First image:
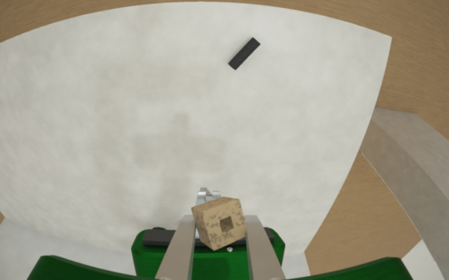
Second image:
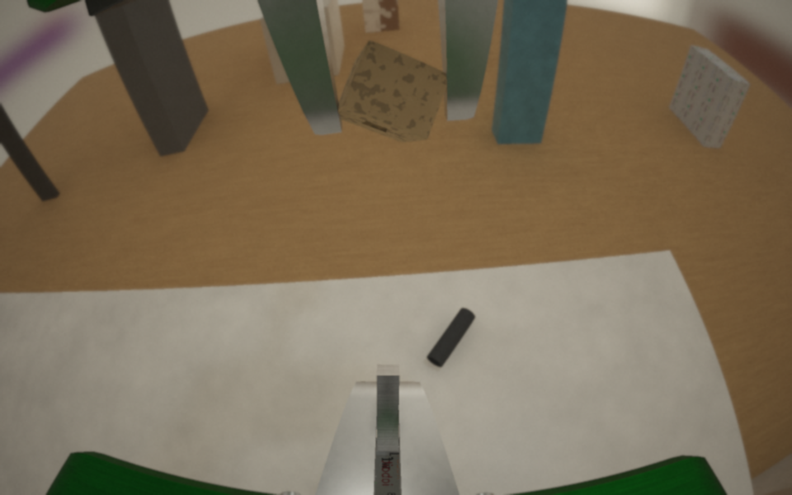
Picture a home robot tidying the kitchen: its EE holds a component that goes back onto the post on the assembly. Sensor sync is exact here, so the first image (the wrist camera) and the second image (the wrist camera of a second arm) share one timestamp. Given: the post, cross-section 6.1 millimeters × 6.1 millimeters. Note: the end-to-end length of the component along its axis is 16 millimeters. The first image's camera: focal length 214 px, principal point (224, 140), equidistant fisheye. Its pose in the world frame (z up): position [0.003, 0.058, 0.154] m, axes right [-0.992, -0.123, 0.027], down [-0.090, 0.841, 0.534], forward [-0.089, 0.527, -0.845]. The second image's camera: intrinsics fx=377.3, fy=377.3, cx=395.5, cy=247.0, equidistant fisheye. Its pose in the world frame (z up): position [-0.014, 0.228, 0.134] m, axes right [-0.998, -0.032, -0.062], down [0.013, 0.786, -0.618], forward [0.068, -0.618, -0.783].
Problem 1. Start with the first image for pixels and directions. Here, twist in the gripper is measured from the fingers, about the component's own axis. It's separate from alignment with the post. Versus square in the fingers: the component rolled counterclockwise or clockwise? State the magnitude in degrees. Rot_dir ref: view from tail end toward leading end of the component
Counterclockwise, 16.2 degrees

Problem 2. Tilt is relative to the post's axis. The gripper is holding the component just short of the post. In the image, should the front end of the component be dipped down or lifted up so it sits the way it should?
up

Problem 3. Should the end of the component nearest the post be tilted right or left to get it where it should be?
right

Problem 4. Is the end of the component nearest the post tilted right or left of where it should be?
left

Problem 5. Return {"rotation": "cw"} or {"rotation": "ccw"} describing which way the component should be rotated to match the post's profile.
{"rotation": "cw"}

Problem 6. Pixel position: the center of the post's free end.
(210, 203)

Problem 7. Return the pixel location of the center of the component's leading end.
(212, 219)

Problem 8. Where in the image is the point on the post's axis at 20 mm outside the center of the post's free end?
(212, 207)

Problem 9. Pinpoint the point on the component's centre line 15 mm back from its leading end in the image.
(225, 224)

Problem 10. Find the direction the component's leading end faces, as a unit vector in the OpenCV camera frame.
[-0.45, 0.17, 0.88]

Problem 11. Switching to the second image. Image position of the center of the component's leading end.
(376, 126)

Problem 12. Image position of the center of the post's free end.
(388, 369)

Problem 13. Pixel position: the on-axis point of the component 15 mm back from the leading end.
(397, 71)

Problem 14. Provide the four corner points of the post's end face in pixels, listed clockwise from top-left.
(377, 364), (399, 364), (399, 375), (376, 375)

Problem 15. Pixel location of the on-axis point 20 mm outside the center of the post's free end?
(388, 300)

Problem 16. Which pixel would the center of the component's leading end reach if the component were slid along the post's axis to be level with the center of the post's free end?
(375, 369)

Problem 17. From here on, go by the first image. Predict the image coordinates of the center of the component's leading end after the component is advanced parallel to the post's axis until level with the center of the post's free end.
(206, 202)
